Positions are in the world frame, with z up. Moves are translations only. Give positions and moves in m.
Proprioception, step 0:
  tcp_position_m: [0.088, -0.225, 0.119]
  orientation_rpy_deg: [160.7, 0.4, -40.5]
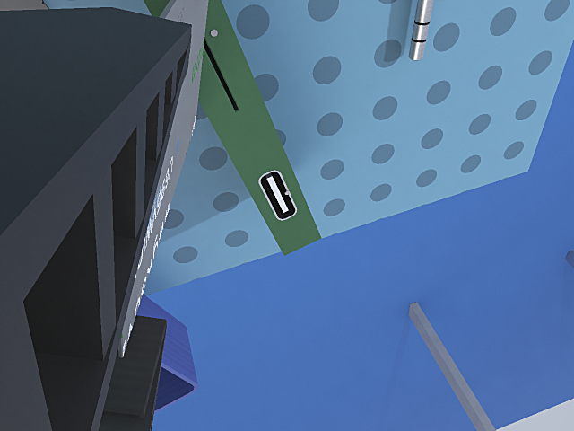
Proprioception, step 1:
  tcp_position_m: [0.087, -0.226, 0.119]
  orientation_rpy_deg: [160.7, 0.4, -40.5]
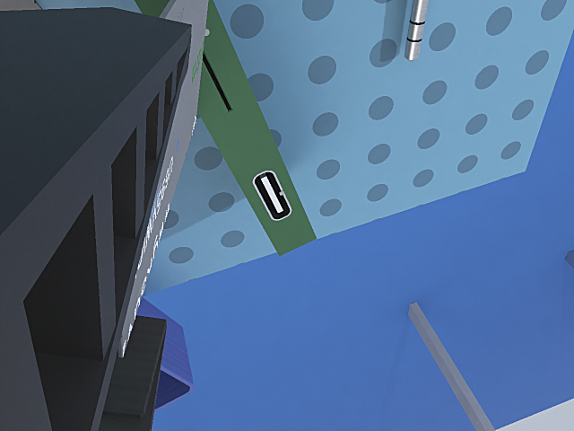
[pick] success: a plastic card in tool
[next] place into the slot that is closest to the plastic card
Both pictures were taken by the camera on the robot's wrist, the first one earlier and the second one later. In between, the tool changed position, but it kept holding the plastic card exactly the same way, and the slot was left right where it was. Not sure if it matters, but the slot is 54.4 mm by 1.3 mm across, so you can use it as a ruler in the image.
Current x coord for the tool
0.087 m

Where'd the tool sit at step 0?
[0.088, -0.225, 0.119]
